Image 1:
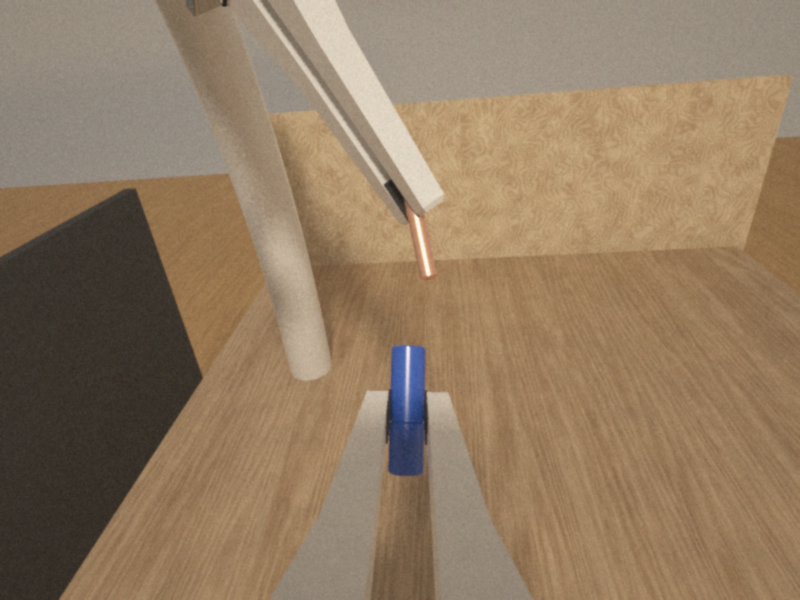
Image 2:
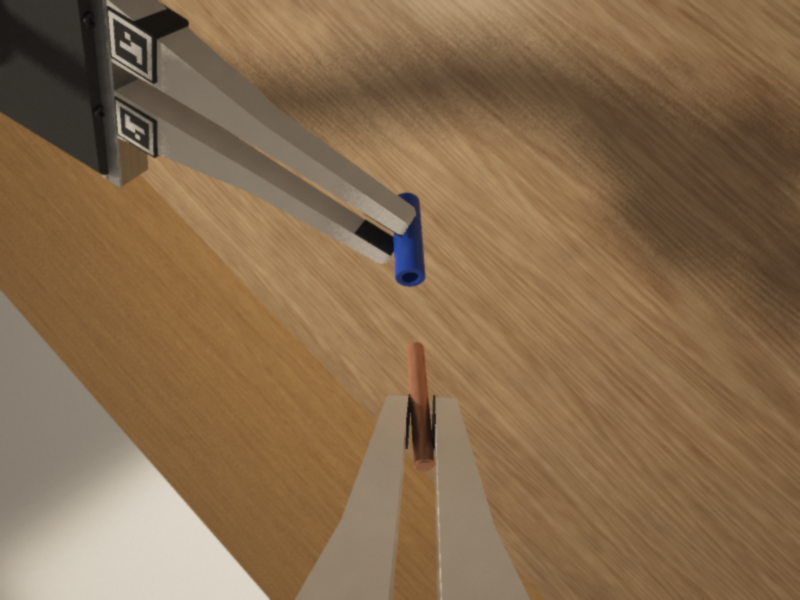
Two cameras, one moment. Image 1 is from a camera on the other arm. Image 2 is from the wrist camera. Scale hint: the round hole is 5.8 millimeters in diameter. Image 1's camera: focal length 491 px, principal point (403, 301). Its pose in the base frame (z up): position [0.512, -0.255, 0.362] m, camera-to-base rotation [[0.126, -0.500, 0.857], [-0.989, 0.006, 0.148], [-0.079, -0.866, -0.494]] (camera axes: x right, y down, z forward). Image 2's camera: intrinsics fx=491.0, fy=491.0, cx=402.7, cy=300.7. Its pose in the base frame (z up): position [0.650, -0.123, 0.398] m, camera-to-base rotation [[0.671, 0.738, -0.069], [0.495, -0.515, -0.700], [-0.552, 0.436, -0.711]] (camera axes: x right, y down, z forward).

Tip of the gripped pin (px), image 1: (429, 278)
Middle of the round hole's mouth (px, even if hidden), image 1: (408, 347)
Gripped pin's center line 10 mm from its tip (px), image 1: (422, 249)
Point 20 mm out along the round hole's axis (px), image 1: (410, 284)
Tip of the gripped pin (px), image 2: (415, 346)
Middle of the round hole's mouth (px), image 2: (410, 278)
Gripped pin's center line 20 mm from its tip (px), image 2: (419, 396)
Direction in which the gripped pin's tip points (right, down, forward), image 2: [-0.04, -0.66, 0.75]
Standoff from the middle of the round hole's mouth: 22.7 mm
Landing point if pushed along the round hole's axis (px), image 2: (412, 290)
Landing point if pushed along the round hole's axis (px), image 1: (428, 348)

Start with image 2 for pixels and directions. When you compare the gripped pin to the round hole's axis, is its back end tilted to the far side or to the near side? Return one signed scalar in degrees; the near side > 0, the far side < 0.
14

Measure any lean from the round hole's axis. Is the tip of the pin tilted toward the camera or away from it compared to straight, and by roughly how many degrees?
Away from the camera, 14°

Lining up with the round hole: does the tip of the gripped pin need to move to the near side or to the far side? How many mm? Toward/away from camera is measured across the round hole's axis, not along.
6.9 mm to the near side

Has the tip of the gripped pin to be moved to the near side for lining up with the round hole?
Yes
